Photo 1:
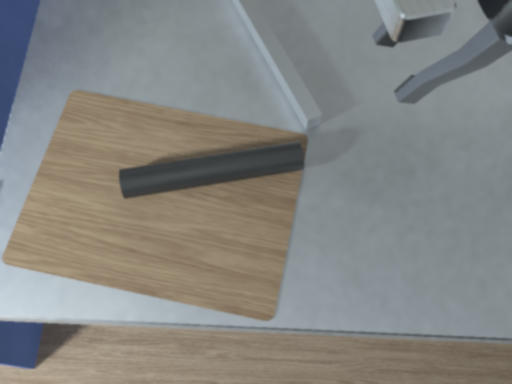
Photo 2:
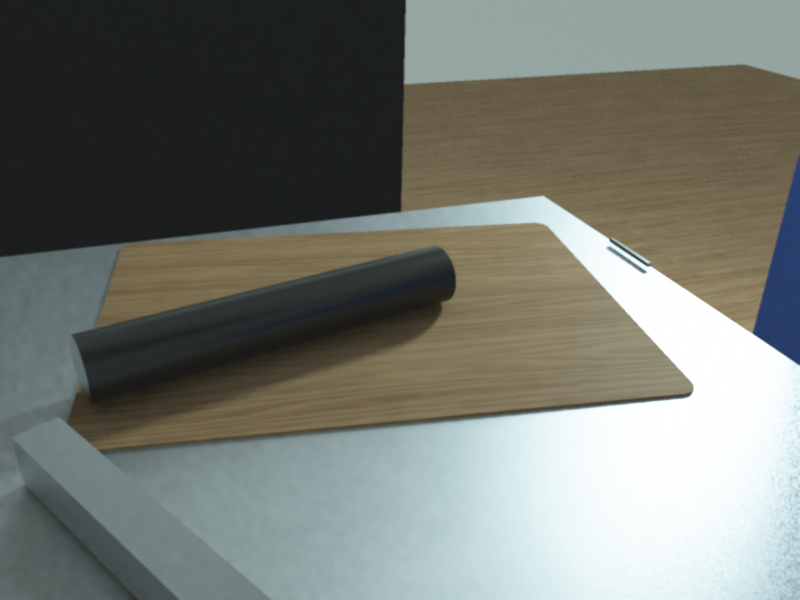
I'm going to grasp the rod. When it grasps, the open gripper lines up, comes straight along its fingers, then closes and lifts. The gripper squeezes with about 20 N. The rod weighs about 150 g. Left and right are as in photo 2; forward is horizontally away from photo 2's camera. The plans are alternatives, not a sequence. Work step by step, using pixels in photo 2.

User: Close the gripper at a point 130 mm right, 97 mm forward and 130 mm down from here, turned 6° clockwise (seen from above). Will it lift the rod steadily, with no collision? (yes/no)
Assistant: Open fingertips: (244, 309) and (280, 352)
Their height above the table: 12 mm
Way in: clear.
The fingers overlap it by 27 mm from their tips.
Width at the pads: 33 mm
Once gripped, the pads press on it head-on.
Weight: about 150 g
Center of mass: (281, 315)
The pads can hold that.
Answer: yes

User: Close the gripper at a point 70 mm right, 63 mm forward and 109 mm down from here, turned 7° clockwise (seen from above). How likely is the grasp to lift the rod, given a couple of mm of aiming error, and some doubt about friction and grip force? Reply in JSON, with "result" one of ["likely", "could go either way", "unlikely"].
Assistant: Open fingertips: (103, 300) and (124, 349)
Their height above the table: 33 mm
Way in: clear.
The fingers overlap it by 4 mm from their tips.
They meet a corner or a slope.
That's too steep for friction to hold.
Answer: {"result": "unlikely"}

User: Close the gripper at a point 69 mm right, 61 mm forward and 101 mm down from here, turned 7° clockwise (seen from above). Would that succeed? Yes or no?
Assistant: Open fingertips: (96, 287) and (116, 335)
Their height above the table: 41 mm
Way in: clear.
Between the pads: nothing. They close 5 mm short of it.
Answer: No

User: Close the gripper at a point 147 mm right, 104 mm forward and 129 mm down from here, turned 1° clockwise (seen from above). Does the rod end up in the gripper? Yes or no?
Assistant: Open fingertips: (273, 302) and (319, 343)
Their height above the table: 13 mm
Way in: clear.
The fingers overlap it by 26 mm from their tips.
Width at the pads: 32 mm
Once gripped, the pads press on it head-on.
Weight: about 150 g
Center of mass: (281, 315)
The pads can hold that.
Answer: Yes
